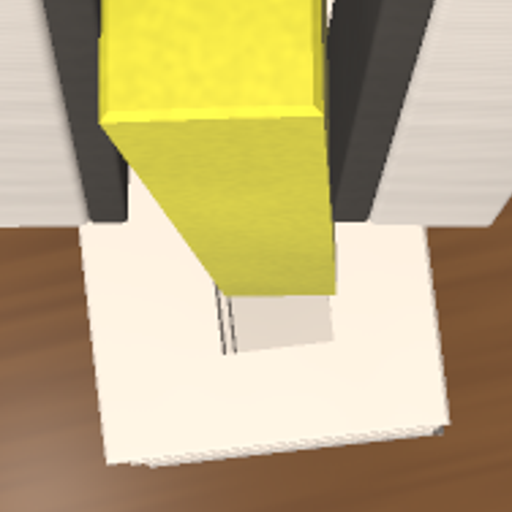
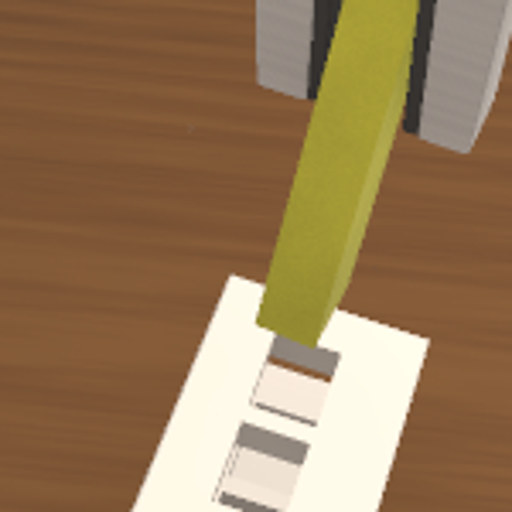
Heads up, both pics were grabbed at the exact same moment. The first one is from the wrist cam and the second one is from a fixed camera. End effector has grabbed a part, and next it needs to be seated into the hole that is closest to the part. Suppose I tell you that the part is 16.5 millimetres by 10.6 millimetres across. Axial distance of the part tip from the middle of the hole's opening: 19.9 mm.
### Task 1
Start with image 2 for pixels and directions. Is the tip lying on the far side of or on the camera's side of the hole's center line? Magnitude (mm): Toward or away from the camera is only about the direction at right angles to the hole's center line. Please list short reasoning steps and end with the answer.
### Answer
Tip at (301, 306), hole at (295, 378)
Gap along the axis ≈ 19.9 mm
Pushed straight in, it lands at (278, 384)
Its miss has a component of 10.1 px towards the camera
Scale that way ≈ 4.34 px/mm
Offset = 10.1 / 4.34 = 2.3 mm
Final answer: 2.3 mm to the camera's side
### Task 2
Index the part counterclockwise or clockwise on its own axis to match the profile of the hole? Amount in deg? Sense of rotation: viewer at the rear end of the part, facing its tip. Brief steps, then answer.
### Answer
Across its tip, its midline runs from (274, 295) to (328, 317)
Matched to the hole, that would run from (273, 297) to (329, 315)
So it's rolled about 6° clockwise
Final answer: 6° counterclockwise
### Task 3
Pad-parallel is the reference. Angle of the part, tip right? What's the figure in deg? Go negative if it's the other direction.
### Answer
-5
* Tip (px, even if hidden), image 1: (279, 211)
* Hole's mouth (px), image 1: (268, 266)
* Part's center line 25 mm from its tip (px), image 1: (265, 160)
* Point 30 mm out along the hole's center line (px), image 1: (251, 223)
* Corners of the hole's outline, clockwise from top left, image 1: (203, 192), (313, 178), (334, 341), (222, 354)
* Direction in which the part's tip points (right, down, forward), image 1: [0.08, -0.06, 0.99]
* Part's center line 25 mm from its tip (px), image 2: (332, 200)
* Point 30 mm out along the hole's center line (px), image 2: (331, 259)
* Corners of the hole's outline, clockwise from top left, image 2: (275, 332), (341, 353), (315, 427), (248, 404)
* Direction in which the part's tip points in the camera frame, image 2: [-0.23, 0.73, 0.64]
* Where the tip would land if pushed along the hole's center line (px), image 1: (287, 241)
